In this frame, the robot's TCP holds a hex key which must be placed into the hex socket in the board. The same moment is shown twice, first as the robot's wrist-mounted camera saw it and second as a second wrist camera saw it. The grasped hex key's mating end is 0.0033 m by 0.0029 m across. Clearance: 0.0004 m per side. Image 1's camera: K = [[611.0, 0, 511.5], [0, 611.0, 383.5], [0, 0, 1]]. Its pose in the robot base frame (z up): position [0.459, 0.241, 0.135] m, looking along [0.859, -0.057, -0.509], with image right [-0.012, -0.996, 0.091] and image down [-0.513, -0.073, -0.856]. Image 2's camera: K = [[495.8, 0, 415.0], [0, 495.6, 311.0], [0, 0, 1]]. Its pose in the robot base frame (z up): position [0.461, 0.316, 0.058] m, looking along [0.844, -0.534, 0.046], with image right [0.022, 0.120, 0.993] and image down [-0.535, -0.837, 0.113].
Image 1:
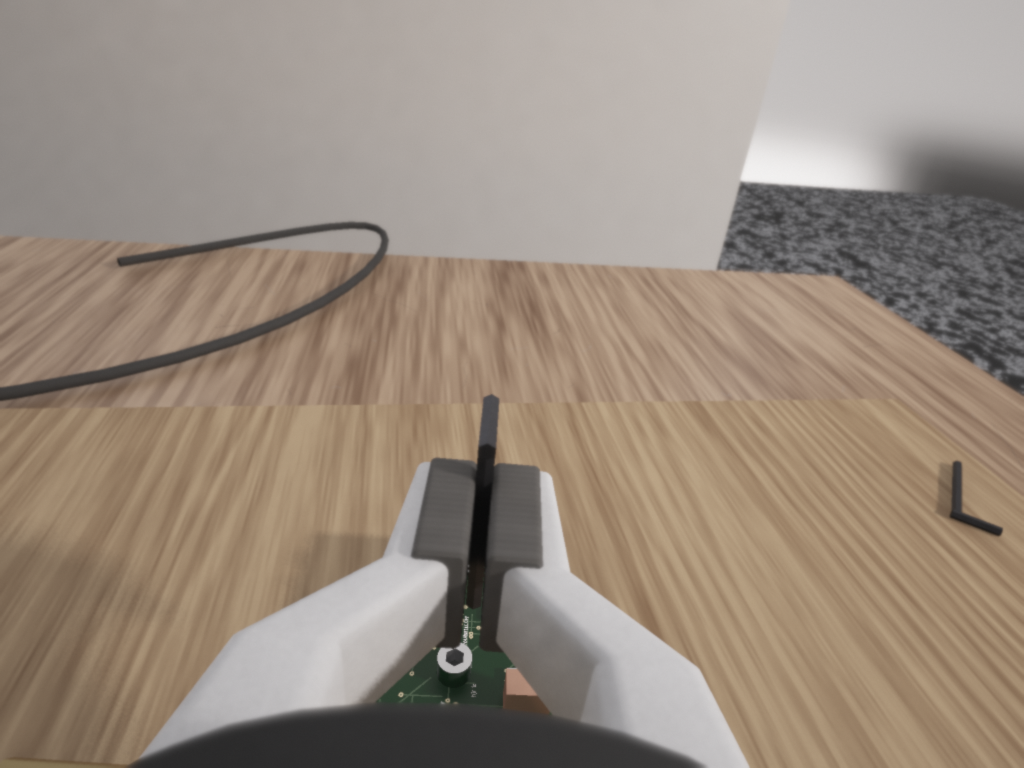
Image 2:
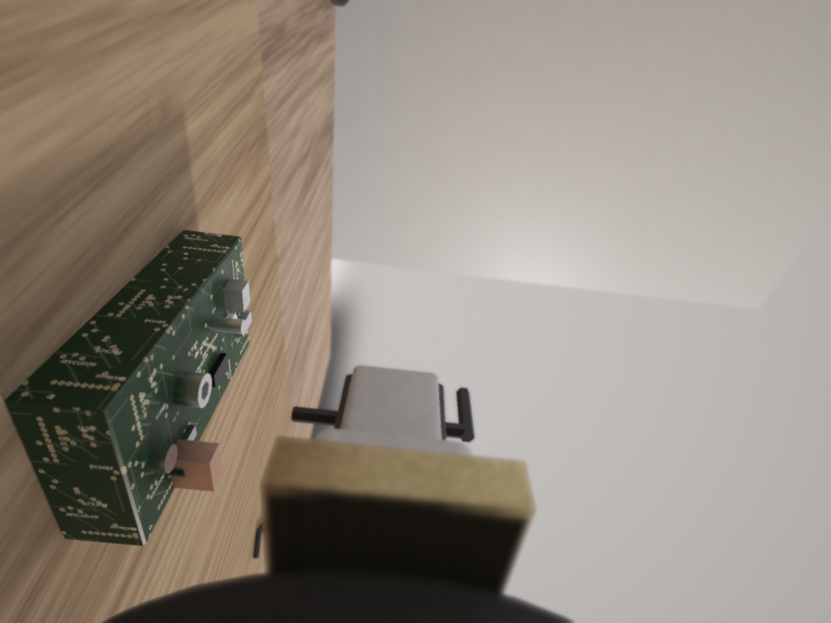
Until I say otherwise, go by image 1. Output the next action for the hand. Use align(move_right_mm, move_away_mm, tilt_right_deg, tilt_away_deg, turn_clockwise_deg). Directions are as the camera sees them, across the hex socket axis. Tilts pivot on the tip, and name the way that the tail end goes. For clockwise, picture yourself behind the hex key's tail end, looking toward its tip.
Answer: align(-2.9, 1.2, 0, 0, -2)
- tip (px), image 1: (473, 603)
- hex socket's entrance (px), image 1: (454, 657)
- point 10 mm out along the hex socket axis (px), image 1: (457, 625)
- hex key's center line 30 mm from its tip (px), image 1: (484, 481)
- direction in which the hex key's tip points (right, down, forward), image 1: [-0.09, 0.86, 0.51]
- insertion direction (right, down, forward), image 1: [-0.09, 0.86, 0.51]
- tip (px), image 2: (292, 413)
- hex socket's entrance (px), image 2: (205, 390)
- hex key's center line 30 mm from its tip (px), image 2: (432, 428)
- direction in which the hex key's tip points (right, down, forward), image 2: [-0.99, -0.11, -0.05]
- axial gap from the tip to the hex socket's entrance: 18.5 mm
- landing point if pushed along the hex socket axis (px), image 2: (204, 404)
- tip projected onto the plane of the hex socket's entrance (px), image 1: (468, 663)
